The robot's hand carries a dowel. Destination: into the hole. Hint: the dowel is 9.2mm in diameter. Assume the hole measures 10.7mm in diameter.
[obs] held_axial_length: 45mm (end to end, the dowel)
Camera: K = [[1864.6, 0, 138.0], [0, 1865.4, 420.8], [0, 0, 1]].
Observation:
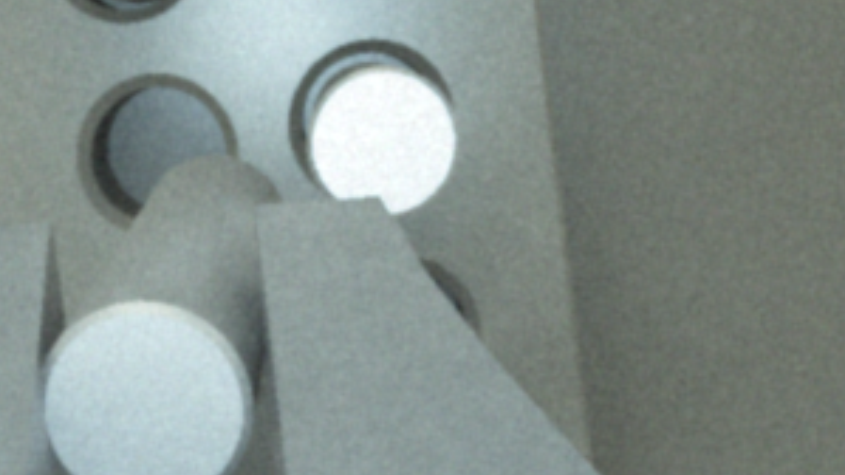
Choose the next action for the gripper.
Swing the dowel's rear end 5° toward the top of the picture, pivoting on its tip. Move the dowel 6 mm to the left and 3 mm toward the top of the picture. Then push it straight in.
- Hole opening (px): (157, 156)
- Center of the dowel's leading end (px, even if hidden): (216, 224)
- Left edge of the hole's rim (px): (89, 156)
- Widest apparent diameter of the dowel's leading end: 129 px
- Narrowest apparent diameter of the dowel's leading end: 126 px
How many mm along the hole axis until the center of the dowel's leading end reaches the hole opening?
Hard to tell when looking along the axis: roughly 13 to 29 mm. A side view would help.
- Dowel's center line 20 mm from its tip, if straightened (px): (194, 258)
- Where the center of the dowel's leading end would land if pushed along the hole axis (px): (235, 194)
